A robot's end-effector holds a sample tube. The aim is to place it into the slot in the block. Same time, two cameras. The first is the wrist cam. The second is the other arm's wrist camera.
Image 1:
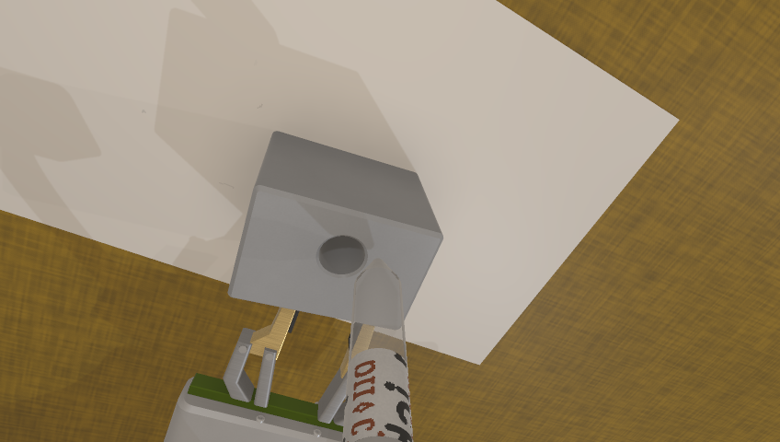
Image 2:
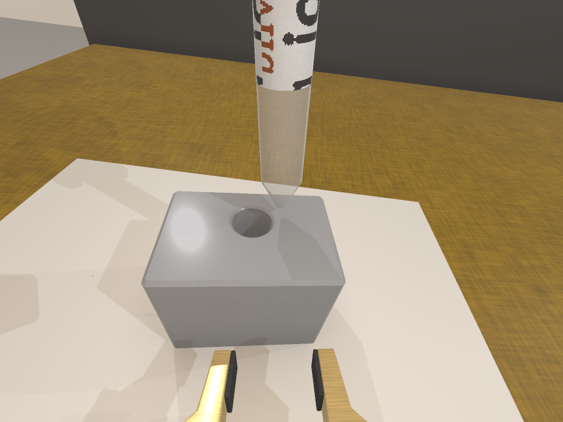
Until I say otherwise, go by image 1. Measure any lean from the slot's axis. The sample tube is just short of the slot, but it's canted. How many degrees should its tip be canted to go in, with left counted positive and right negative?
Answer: +5°
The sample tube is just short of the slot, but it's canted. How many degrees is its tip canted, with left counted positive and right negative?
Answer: -5°
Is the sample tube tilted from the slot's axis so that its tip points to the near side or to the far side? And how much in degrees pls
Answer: far side, 1°
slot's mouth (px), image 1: [342, 257]
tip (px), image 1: [377, 262]
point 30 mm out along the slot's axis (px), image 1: [343, 298]
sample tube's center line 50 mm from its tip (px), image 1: [377, 343]
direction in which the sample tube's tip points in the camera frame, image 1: [-0.02, -0.49, 0.87]
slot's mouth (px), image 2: [252, 220]
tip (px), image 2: [280, 205]
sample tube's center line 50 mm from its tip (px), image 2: [283, 113]
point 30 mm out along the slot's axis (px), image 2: [253, 173]
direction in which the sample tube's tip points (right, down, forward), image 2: [-0.02, 0.70, 0.71]
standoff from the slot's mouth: 6.6 mm
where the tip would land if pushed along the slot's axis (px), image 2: [279, 213]
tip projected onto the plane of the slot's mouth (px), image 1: [376, 254]
